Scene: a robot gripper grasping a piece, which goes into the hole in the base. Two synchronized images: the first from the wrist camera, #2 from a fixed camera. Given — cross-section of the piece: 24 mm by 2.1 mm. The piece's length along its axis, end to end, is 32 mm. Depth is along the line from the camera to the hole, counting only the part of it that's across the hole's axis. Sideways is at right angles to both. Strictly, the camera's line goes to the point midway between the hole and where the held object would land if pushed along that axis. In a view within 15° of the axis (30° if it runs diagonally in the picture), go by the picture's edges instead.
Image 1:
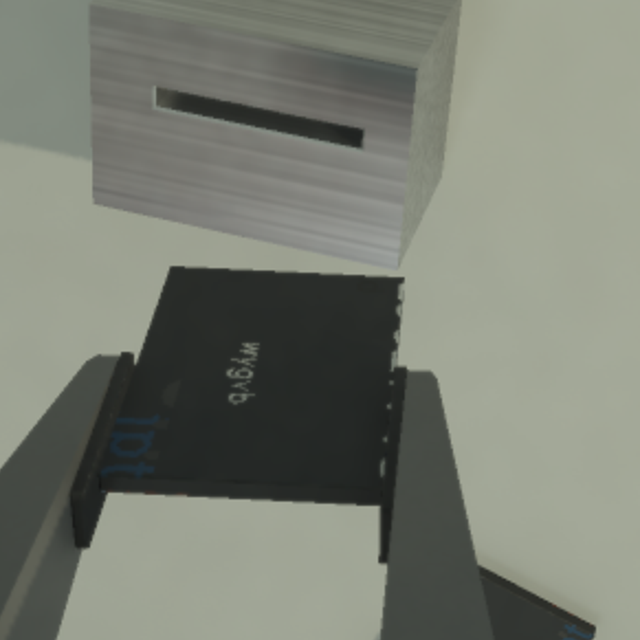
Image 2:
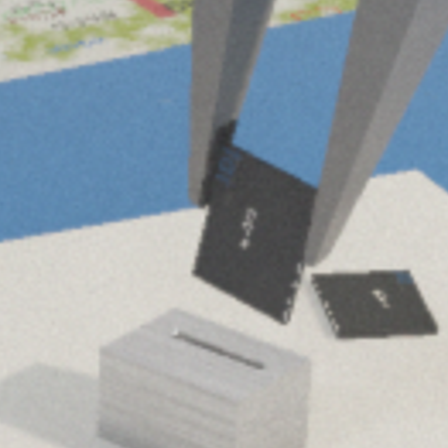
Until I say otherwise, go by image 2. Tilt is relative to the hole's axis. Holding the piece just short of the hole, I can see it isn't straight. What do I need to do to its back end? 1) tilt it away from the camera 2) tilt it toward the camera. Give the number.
1
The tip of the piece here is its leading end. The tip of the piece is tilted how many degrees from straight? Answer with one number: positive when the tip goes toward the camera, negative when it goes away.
-6°
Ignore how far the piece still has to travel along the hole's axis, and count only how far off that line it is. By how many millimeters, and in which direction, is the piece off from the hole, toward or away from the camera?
12 mm toward the camera
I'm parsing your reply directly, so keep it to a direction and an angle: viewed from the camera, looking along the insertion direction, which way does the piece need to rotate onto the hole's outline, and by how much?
clockwise 4°
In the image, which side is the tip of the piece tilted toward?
Left
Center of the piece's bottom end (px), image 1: [287, 279]
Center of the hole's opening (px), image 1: [257, 119]
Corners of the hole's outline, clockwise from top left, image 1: [154, 88], [362, 131], [360, 150], [154, 107]
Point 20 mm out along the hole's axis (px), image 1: [190, 210]
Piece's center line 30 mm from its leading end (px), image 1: [243, 475]
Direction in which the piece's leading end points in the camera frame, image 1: [0.04, -0.47, 0.88]
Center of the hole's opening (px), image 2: [218, 350]
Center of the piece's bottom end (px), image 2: [239, 299]
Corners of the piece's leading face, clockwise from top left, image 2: [190, 275], [196, 272], [289, 322], [283, 326]
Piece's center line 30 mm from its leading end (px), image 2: [272, 176]
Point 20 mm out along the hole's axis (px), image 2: [222, 266]
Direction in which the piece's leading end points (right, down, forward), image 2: [-0.14, 0.77, 0.62]
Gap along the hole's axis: 18 mm
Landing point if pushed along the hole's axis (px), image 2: [235, 375]
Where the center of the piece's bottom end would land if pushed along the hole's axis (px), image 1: [339, 190]
